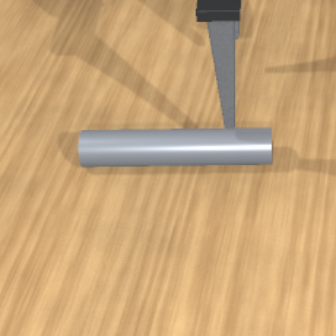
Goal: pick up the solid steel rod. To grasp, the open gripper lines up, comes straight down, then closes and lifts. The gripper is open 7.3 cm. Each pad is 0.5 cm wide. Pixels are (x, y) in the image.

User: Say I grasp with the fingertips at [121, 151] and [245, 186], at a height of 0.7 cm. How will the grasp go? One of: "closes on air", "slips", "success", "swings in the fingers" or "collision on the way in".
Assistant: collision on the way in
